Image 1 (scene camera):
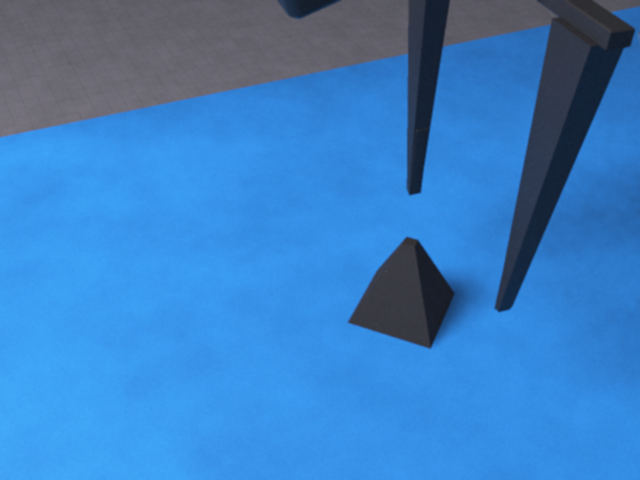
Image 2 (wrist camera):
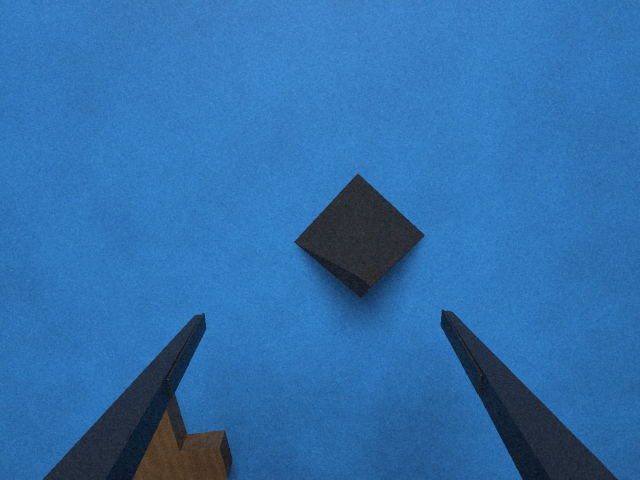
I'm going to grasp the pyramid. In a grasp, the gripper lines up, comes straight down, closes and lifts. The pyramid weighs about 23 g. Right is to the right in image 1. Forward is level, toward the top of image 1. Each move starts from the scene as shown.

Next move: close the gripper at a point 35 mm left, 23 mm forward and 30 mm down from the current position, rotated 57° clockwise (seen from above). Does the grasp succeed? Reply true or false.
false

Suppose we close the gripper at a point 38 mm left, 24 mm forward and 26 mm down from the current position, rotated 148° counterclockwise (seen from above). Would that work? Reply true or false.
false

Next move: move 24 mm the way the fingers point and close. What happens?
A finger catches its edge, and pushes it aside.

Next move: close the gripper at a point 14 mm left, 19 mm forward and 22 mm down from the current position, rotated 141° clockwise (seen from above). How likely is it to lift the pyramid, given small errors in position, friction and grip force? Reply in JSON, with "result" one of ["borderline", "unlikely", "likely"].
{"result": "borderline"}

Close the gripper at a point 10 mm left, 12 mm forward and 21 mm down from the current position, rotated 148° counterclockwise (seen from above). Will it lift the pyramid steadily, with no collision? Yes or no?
Yes

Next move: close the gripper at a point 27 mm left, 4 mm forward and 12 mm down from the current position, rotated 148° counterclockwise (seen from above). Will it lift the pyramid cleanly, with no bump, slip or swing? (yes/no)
no

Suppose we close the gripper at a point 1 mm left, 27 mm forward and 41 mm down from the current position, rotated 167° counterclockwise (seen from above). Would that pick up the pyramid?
No.

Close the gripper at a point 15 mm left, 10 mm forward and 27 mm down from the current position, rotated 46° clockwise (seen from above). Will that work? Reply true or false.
true

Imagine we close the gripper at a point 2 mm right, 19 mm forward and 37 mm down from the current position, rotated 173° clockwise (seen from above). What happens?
It slips out as the fingers close.

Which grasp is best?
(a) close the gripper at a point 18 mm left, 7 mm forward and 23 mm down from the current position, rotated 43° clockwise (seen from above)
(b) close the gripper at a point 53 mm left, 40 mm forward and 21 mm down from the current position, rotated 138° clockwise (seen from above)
(a)
